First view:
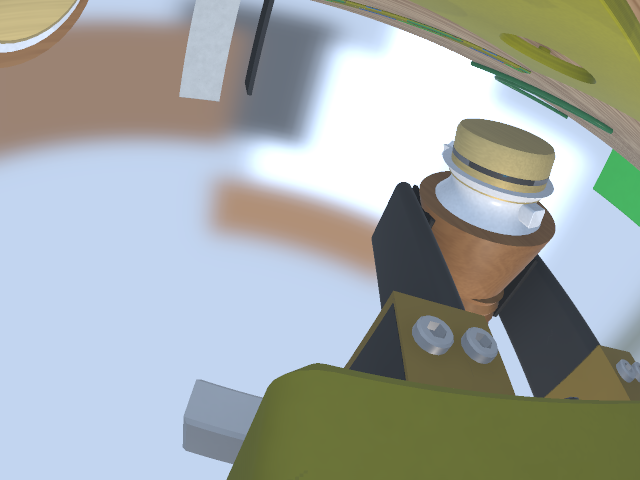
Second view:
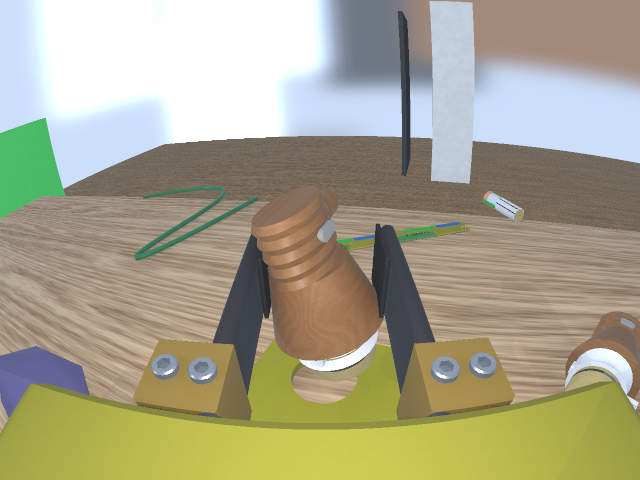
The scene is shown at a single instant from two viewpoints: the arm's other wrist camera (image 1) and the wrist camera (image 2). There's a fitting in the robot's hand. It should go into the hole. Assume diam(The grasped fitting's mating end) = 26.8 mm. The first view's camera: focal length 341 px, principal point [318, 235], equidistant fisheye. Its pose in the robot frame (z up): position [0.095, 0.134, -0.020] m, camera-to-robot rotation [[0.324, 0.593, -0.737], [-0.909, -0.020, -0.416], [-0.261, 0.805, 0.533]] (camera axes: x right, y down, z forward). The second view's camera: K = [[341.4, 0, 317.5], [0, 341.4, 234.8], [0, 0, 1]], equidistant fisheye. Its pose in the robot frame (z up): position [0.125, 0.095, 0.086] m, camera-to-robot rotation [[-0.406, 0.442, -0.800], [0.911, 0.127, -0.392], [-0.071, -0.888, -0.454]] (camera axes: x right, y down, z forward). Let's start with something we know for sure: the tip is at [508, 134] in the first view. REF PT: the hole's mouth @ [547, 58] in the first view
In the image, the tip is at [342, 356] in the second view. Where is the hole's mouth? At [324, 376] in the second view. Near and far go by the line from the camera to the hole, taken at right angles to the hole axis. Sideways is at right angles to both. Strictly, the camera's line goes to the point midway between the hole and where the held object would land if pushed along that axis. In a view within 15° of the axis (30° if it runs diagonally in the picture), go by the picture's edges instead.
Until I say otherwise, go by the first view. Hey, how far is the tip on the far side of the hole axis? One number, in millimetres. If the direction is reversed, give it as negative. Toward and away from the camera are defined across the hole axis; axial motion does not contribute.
-13.2
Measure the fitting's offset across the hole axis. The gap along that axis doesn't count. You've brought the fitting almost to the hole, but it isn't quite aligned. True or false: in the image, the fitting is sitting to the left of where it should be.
True
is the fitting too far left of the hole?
yes
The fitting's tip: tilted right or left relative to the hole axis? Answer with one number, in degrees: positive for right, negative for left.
-10
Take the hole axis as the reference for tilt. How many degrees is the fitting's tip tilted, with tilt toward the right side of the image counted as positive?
-10°
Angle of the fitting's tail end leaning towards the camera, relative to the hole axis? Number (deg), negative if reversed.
-9
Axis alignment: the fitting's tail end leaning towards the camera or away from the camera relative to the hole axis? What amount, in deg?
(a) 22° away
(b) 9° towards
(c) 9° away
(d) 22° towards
c
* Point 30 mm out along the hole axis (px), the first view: [509, 150]
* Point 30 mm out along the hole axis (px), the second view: [319, 330]
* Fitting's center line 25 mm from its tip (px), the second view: [324, 307]
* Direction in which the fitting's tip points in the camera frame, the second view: [0.29, 0.87, 0.40]
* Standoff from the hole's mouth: 24.9 mm
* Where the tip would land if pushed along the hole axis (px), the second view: [344, 393]
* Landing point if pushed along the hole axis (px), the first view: [543, 46]
